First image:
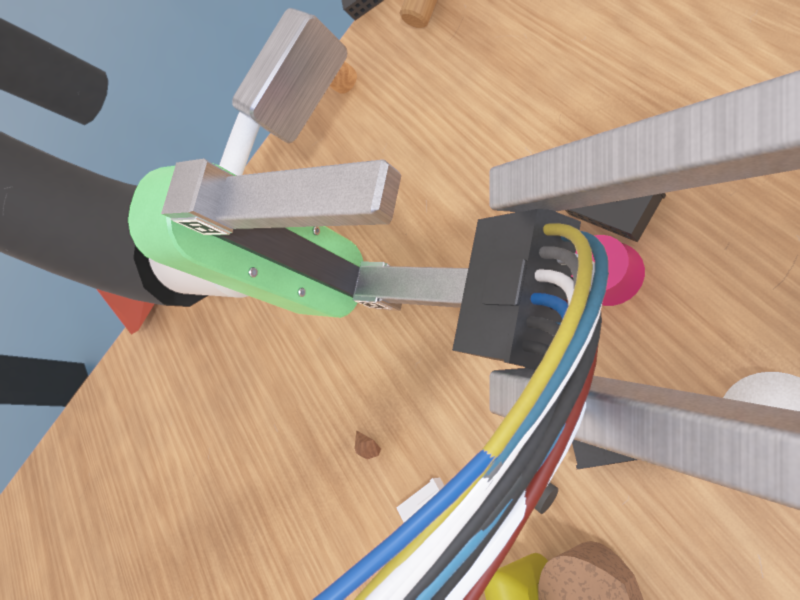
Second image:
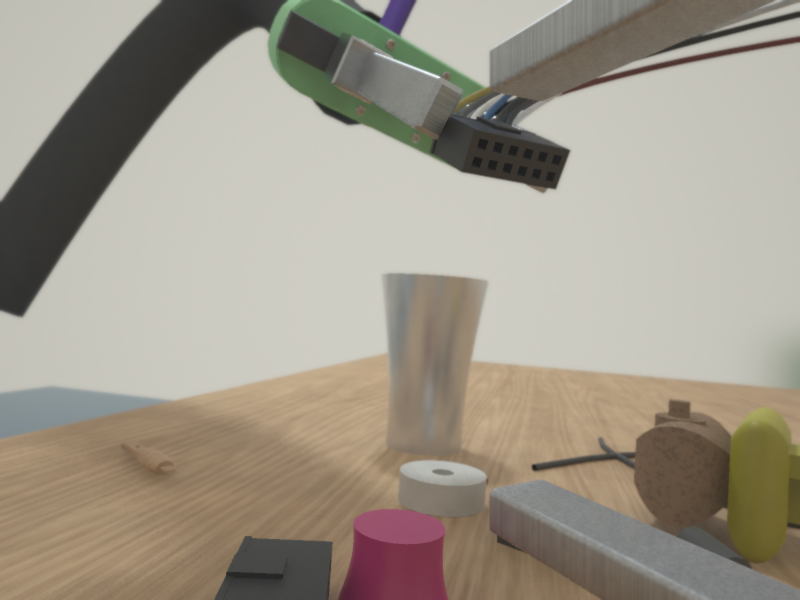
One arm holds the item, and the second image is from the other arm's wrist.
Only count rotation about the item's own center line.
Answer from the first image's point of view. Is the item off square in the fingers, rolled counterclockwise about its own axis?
No
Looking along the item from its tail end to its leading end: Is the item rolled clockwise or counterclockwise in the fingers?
Clockwise
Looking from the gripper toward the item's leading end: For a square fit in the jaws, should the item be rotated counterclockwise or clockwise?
Counterclockwise
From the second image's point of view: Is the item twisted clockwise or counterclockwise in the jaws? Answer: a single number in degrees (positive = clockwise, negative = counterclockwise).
-13
